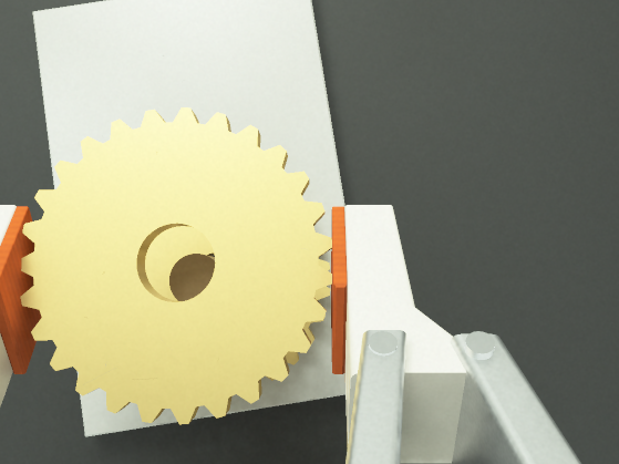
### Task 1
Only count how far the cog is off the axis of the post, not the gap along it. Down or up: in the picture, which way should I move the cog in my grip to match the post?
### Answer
down
